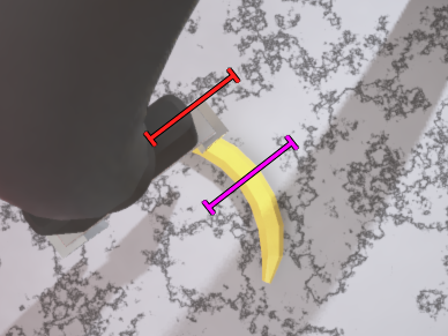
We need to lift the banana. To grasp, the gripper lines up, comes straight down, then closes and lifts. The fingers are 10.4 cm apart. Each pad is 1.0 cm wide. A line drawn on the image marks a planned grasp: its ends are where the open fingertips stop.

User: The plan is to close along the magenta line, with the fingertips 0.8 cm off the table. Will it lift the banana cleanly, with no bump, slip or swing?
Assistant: Yes
